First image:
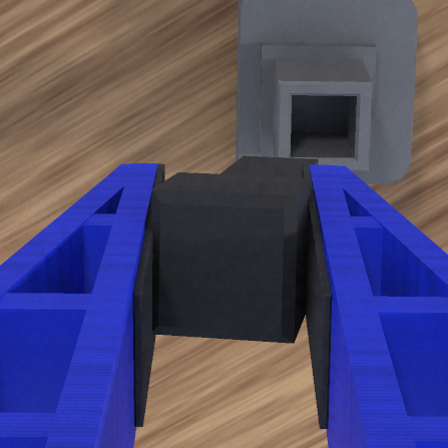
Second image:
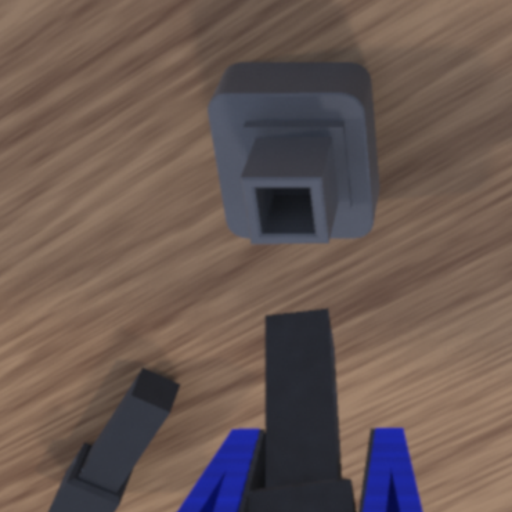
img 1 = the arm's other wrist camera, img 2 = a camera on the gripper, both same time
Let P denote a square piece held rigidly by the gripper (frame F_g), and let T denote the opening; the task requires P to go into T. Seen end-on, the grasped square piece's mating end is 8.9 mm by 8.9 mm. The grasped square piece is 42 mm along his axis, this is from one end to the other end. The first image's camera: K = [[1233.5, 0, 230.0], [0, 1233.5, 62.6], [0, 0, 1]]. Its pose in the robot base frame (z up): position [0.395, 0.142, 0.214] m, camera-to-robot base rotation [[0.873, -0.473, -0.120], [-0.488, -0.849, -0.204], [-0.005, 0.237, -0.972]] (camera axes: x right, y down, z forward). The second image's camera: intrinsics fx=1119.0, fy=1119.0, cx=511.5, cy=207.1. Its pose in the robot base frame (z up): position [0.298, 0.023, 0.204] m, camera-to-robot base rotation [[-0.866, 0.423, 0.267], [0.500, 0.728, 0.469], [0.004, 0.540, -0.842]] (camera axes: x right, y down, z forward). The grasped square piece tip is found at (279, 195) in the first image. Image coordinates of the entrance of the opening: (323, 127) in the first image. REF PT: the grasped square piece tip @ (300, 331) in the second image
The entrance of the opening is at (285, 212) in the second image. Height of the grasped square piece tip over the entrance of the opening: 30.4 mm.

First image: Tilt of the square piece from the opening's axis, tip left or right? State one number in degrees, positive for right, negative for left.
7

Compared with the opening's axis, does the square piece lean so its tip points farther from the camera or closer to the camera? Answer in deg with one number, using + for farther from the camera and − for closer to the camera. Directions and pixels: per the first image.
13

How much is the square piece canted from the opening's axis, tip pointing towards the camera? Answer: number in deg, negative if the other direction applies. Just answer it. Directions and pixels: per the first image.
-13

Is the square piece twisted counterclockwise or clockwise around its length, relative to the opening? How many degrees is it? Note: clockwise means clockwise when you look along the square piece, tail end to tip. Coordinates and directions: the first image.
0°

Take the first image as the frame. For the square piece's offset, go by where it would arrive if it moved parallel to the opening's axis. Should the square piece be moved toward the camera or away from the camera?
away from the camera

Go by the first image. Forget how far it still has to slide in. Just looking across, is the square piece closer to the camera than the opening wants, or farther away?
closer

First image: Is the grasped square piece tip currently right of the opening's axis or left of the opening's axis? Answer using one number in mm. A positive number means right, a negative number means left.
-7.0

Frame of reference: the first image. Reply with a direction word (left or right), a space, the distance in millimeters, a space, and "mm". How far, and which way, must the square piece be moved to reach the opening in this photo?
right 7.0 mm
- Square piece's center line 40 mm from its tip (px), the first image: (224, 263)
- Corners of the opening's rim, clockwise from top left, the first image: (292, 96), (357, 96), (354, 159), (290, 158)
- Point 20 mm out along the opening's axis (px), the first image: (334, 173)
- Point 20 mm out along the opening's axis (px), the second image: (263, 284)
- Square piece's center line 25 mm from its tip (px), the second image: (305, 480)
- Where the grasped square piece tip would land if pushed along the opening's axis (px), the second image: (328, 216)
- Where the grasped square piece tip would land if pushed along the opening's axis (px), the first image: (272, 121)

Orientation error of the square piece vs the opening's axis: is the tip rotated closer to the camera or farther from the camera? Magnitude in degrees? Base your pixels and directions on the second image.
Closer, 8°

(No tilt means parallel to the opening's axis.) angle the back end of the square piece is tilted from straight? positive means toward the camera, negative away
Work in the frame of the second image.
-8°

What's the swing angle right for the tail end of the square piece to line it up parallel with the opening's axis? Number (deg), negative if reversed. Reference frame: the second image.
-12
